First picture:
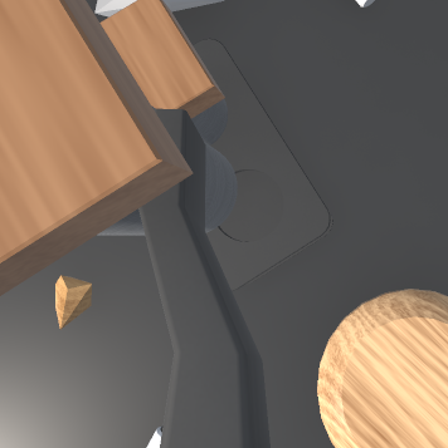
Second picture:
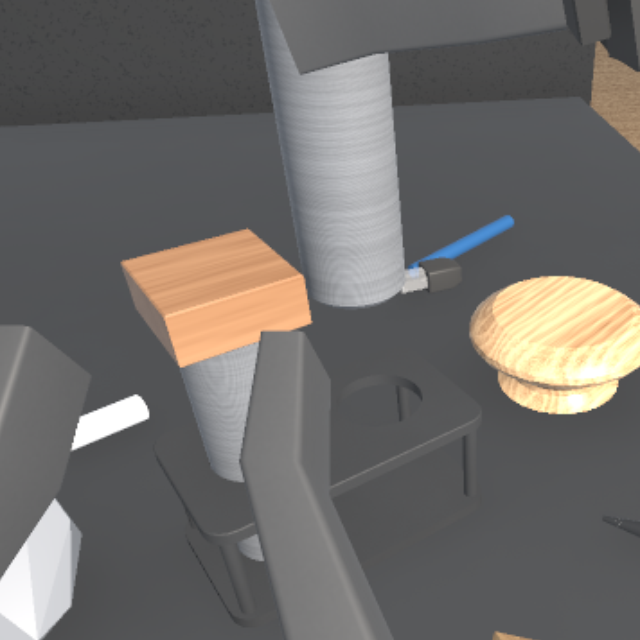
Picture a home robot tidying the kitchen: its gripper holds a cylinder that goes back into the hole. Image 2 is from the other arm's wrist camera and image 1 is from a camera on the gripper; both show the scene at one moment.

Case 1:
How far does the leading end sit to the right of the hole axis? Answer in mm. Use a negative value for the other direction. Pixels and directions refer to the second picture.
-3.0
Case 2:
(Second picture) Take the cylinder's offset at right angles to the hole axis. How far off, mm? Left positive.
3.0 mm
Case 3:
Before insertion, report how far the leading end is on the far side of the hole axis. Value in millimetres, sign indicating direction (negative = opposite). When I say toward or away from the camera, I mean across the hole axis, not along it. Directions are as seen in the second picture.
-8.6
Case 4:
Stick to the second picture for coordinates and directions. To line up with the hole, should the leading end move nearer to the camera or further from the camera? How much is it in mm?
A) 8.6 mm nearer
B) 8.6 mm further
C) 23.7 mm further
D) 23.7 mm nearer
B
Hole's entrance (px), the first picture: [247, 205]
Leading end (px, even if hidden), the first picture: [192, 189]
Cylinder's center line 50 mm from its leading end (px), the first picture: [133, 170]
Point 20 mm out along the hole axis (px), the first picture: [238, 202]
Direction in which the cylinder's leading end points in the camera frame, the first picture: [0.02, 0.13, 0.99]
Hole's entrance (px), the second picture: [379, 399]
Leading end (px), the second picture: [356, 287]
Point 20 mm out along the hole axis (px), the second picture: [373, 352]
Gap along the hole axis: 49.4 mm
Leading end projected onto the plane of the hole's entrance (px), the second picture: [372, 415]
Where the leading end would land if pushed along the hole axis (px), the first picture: [226, 200]
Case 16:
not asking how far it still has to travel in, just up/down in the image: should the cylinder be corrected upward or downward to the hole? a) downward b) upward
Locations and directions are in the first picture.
a
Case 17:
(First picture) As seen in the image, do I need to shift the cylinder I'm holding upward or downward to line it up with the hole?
downward
